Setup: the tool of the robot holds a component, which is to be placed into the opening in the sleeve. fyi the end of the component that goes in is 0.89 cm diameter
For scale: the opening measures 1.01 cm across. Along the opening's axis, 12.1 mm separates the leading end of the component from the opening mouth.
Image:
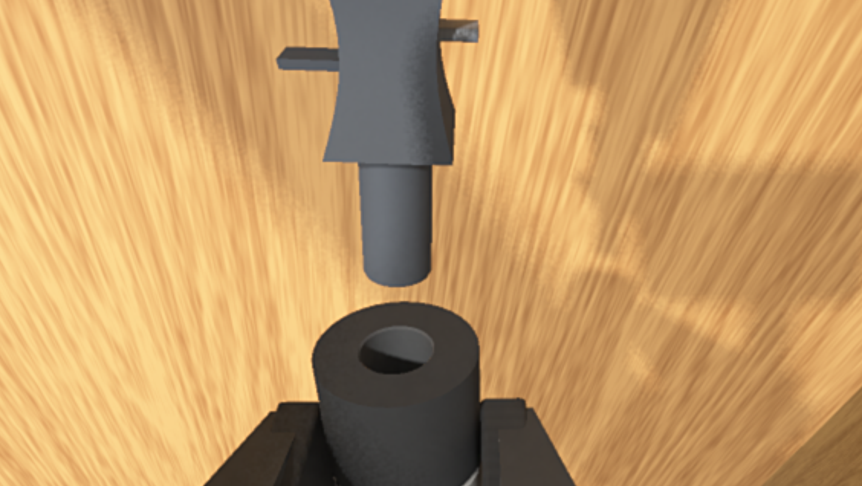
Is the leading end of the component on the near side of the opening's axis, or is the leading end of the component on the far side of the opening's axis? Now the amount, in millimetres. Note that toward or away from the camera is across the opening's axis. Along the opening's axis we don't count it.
Far side, 1 mm
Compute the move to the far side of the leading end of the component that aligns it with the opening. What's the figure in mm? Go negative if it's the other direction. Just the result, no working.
-1
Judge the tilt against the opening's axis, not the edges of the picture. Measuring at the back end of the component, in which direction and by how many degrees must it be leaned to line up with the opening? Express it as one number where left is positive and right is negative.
+4°
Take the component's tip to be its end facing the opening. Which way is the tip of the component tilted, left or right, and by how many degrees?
Left, 4 degrees
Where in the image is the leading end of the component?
(397, 270)
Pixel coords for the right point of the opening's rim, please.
(432, 345)
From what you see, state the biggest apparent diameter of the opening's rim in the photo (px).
73 px
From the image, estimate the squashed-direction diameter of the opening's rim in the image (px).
45 px
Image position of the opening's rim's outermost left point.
(359, 353)
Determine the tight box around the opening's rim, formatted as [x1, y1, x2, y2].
[359, 327, 432, 373]
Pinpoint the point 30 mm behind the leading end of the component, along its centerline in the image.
(392, 31)
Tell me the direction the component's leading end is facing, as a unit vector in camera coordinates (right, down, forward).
[-0.03, 0.84, 0.55]
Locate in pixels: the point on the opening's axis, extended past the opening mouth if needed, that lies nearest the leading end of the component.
(388, 276)
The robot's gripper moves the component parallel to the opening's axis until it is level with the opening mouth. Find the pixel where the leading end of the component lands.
(404, 342)
